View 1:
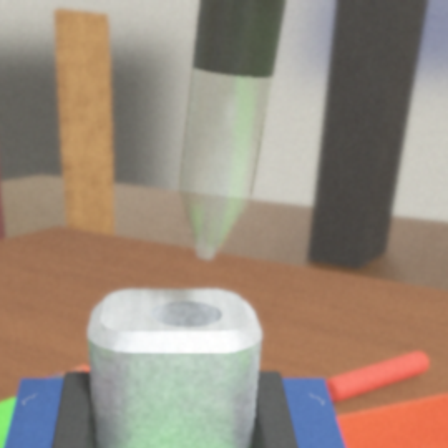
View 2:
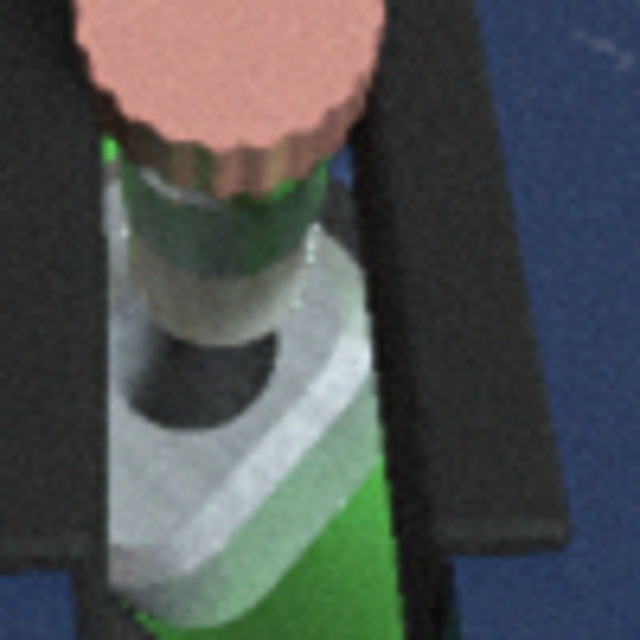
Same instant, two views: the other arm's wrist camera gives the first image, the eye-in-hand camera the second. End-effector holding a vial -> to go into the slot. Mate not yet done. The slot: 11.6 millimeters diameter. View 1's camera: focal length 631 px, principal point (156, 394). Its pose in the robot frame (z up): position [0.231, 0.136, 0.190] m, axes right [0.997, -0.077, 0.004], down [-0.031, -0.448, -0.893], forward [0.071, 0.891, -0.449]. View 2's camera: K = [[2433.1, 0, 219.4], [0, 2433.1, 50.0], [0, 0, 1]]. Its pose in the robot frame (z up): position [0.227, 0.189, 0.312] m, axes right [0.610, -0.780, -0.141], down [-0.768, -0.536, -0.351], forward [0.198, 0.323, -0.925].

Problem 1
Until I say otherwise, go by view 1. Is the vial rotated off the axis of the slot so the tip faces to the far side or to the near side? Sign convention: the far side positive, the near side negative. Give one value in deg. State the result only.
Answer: 5
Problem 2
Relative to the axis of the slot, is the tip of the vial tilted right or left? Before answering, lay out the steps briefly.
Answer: Tip at (205, 256)
30 mm back along its center line: (238, 30)
If it were straight, that would be at (214, 28)
The difference has a component of 23.4 px right
At about 7.85 px/mm, that's 23.4 / 7.85 = 3.0 mm
Its tail end leans asin(3.0 / 30) = 6° that way, so its tip points left
=> left
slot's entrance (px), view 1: (186, 313)
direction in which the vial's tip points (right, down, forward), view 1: [-0.09, 0.83, 0.55]
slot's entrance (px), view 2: (191, 345)
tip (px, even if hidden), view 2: (217, 297)
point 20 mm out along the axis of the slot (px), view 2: (147, 273)
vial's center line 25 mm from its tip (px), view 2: (221, 182)
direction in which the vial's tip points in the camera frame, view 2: [-0.01, 0.34, 0.94]
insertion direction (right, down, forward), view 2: [0.12, 0.33, 0.94]
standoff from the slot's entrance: 10.0 mm
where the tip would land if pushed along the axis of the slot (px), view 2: (235, 332)
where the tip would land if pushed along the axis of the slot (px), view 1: (203, 317)
